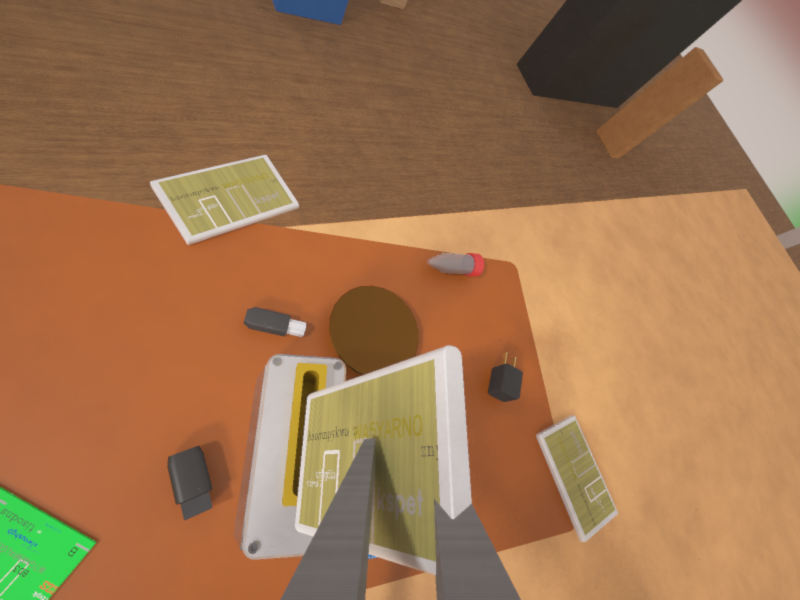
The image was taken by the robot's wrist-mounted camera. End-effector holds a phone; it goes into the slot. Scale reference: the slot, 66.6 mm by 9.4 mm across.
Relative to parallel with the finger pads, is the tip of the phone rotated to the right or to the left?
left
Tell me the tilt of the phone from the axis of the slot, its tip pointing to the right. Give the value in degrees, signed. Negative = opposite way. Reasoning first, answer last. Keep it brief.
Tip at (308, 457)
50 mm back along its center line: (357, 455)
If it were straight, that would be at (320, 455)
The difference has a component of 38.2 px to the right
At about 2.44 px/mm, that's 38.2 / 2.44 = 15.7 mm
Its rear end leans asin(15.7 / 50) = 18° that way, so its tip points to the left
Final answer: -18
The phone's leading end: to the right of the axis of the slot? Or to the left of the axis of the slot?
right
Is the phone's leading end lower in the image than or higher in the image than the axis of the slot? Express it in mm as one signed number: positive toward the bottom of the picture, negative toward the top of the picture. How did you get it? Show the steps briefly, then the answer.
Tip at (308, 457), slot at (306, 429)
Gap along the axis ≈ 12.1 mm
Pushed straight in, it lands at (306, 458)
Its miss has a component of 28.8 px toward the bottom of the picture
Scale that way ≈ 1.95 px/mm
Offset = 28.8 / 1.95 = 14.8 mm
Final answer: +14.8
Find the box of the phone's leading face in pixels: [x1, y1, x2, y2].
[296, 395, 319, 530]
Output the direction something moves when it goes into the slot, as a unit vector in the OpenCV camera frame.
[-0.30, 0.38, 0.87]
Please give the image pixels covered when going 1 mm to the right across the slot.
1.8
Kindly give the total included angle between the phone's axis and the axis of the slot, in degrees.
18 degrees
